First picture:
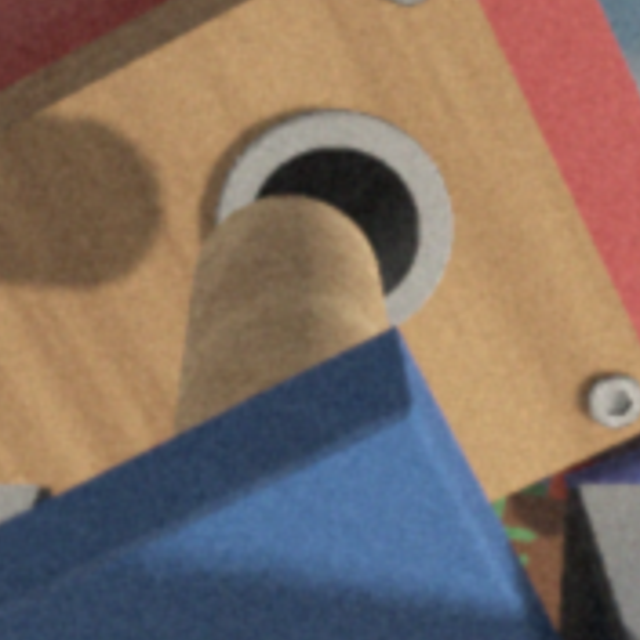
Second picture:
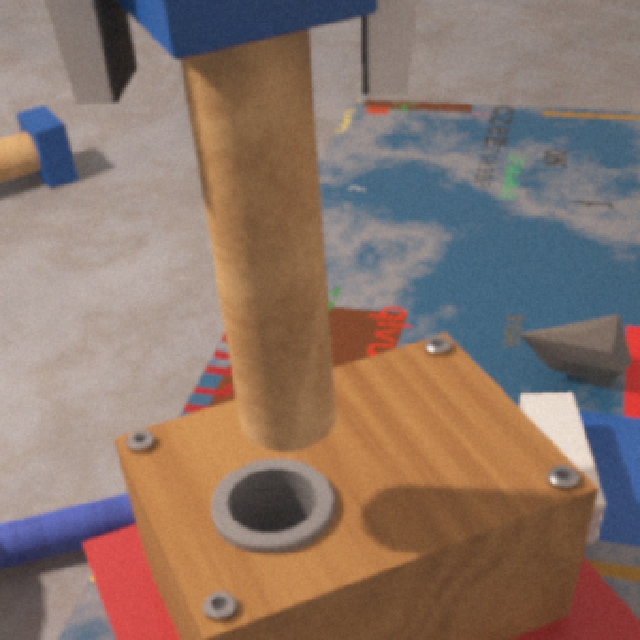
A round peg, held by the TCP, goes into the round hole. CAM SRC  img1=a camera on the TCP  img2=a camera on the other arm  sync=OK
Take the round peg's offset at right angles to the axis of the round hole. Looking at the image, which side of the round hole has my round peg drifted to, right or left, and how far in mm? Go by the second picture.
Right, 5.2 mm

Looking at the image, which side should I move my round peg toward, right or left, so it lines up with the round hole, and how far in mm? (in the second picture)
Left, 5.2 mm

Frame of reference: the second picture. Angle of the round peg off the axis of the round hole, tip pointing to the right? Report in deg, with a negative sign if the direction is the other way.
1.2

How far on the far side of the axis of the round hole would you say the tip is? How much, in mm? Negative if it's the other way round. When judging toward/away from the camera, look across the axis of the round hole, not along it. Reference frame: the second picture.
-0.8

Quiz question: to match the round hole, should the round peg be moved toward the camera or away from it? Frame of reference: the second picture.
Away from it

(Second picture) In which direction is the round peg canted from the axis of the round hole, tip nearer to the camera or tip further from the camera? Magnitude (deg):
0.0°

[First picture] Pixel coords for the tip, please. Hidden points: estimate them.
(285, 282)

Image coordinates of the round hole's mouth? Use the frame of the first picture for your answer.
(334, 231)

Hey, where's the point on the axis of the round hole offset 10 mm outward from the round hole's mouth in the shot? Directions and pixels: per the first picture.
(335, 254)

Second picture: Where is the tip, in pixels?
(289, 426)

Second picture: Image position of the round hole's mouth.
(272, 499)

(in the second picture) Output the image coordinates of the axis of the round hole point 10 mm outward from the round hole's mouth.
(268, 466)

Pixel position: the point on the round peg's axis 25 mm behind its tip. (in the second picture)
(277, 323)

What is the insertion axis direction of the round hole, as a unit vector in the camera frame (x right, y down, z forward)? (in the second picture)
[0.06, 0.72, 0.70]

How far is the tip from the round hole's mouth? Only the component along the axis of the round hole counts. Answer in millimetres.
21.2 mm

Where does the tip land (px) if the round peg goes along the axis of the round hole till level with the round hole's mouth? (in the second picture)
(296, 499)

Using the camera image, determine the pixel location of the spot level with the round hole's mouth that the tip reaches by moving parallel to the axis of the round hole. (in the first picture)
(287, 231)
